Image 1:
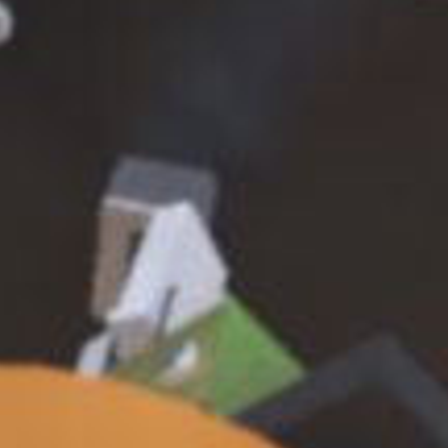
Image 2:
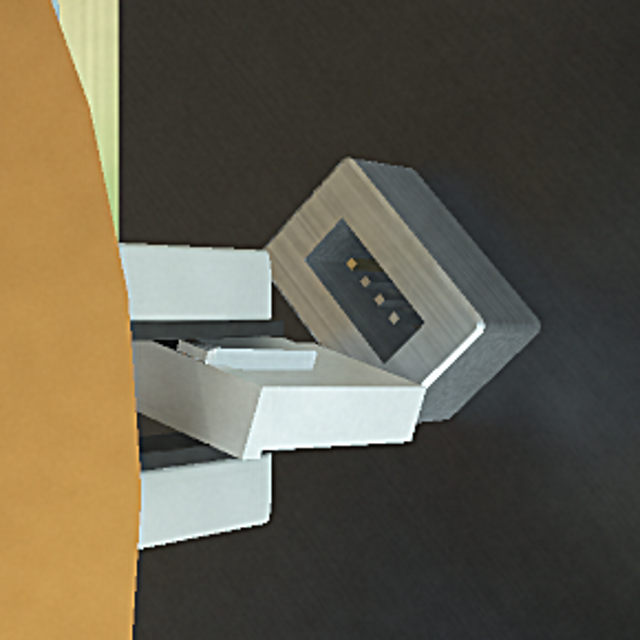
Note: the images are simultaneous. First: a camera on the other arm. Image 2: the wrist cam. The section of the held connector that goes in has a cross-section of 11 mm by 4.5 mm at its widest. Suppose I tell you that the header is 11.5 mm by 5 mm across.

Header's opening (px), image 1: [145, 270]
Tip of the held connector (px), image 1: [191, 240]
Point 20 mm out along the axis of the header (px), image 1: [112, 368]
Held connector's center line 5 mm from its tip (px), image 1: [183, 263]
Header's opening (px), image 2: [363, 290]
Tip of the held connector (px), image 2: [363, 391]
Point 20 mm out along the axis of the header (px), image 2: [214, 284]
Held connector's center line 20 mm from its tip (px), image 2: [215, 392]
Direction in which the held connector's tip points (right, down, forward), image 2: [0.58, 0.04, 0.81]
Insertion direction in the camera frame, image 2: [0.58, 0.01, 0.81]
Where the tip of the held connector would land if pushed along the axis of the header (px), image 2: [364, 391]
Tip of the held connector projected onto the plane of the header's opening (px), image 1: [191, 239]

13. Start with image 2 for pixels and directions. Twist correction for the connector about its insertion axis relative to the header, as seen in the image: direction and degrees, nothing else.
clockwise 31°

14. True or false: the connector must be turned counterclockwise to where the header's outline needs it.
False

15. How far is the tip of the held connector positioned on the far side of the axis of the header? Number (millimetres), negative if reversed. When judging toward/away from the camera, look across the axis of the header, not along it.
0.0

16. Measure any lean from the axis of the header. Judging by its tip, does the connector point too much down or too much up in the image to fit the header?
down

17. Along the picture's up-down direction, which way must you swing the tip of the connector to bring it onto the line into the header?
Upward

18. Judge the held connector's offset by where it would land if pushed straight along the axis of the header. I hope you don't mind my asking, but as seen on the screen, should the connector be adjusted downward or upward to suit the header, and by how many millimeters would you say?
Upward, 8.1 mm

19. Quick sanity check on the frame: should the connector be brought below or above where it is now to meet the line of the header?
Above

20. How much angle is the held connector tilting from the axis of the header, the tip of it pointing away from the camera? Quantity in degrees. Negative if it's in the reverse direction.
0

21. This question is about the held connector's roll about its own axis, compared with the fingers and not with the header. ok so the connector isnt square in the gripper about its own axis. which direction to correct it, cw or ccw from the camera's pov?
ccw

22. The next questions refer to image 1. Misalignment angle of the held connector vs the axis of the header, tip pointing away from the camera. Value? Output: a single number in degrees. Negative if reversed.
-1

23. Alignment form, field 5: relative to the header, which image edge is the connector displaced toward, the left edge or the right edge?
Right edge

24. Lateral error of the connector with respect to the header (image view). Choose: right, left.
Right
